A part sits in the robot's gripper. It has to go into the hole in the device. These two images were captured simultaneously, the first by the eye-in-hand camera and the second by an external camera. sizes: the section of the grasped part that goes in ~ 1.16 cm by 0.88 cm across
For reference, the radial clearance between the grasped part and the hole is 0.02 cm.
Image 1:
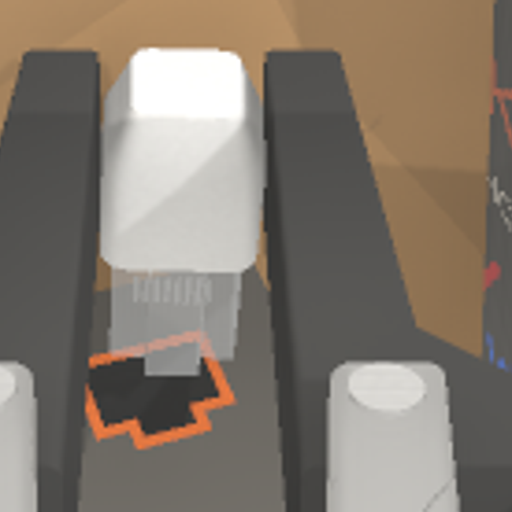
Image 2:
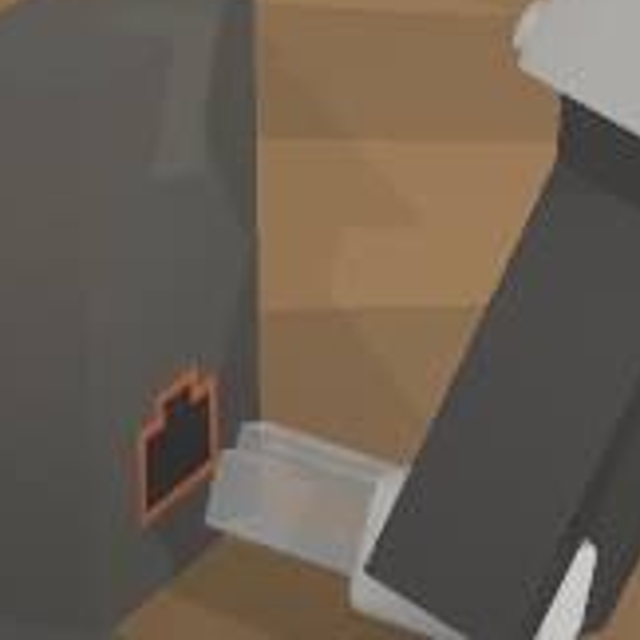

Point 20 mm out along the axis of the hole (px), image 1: (165, 257)
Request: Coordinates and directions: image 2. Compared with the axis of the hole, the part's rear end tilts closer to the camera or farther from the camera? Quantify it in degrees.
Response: Farther, 2°
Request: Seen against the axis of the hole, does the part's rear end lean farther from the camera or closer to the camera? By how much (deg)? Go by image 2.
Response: Farther, 2°
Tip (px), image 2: (238, 481)
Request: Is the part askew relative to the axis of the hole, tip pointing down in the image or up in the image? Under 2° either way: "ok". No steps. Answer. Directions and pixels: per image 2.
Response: Up
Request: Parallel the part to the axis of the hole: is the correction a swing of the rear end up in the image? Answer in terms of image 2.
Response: Yes
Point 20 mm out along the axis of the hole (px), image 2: (377, 502)
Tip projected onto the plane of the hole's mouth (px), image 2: (168, 463)
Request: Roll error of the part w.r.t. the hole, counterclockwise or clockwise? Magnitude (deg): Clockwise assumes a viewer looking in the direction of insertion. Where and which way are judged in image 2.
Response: Clockwise, 20°
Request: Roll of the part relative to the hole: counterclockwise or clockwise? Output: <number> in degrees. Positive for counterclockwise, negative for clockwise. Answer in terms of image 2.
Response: -20
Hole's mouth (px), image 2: (178, 450)
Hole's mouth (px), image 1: (151, 382)
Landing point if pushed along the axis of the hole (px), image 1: (166, 373)
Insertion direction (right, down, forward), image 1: [-0.08, 0.67, 0.74]
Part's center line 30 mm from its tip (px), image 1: (185, 101)
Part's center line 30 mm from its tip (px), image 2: (546, 588)
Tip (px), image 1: (171, 332)
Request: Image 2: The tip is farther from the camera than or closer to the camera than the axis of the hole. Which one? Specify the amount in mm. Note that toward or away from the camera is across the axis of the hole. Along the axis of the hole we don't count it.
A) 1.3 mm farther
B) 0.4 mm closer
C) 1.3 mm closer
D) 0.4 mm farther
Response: C
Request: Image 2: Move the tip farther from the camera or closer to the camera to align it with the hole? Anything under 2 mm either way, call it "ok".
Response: ok
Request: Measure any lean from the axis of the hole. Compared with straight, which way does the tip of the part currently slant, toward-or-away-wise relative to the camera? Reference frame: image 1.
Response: Toward the camera
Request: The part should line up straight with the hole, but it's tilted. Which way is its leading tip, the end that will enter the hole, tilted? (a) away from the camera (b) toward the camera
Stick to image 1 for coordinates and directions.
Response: b
